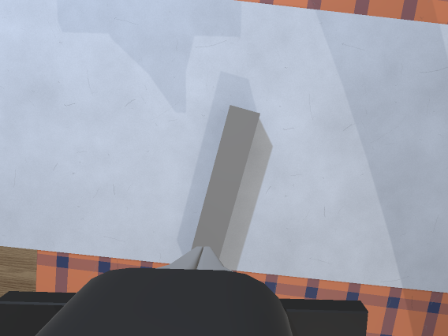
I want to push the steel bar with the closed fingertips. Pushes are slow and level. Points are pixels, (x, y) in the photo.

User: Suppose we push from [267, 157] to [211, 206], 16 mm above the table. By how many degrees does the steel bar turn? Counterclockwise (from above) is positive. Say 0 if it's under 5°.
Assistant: 14
